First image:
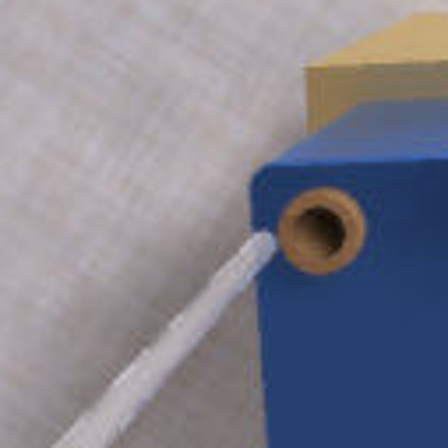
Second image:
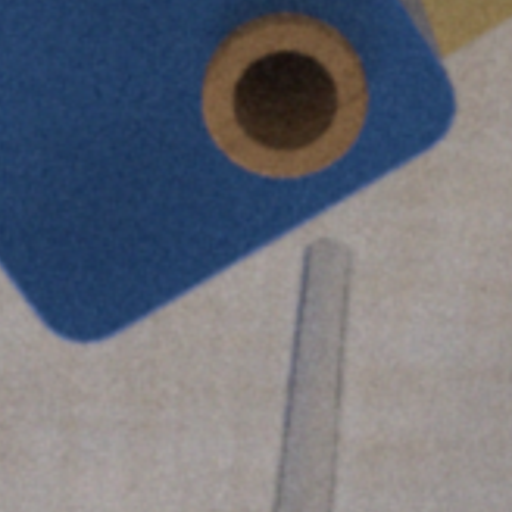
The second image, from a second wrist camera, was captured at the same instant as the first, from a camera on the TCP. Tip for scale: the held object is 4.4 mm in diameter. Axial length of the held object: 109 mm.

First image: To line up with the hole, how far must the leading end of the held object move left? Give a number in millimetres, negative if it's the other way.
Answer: 0.6
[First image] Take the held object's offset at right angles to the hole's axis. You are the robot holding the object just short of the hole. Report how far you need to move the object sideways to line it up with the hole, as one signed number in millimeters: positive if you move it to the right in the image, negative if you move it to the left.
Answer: -0.6 mm
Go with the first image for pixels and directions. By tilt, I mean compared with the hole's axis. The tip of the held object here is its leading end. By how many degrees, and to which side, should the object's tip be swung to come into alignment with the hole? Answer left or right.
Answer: 6 degrees, right
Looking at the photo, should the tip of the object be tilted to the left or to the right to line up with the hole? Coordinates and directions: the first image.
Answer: To the right.
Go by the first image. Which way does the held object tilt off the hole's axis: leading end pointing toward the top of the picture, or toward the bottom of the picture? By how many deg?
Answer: 0°
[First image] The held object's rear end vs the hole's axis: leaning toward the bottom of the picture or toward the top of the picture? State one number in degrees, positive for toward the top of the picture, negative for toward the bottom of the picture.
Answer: 0
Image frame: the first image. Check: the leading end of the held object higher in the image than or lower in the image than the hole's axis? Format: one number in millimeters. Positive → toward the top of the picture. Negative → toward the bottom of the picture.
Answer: 7.0
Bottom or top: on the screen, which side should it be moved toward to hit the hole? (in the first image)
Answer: bottom
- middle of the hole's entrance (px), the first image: (318, 233)
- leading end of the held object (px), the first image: (263, 244)
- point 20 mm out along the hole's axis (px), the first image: (272, 275)
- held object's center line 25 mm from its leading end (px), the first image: (205, 309)
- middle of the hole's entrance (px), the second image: (285, 100)
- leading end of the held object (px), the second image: (328, 259)
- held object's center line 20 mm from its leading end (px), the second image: (317, 370)
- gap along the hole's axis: 24.3 mm
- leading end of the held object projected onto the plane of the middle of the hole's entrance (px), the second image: (314, 162)
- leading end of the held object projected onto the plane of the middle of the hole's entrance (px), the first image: (320, 197)
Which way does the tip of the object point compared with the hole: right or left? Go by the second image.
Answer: Right
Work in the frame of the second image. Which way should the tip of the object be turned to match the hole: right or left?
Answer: Left
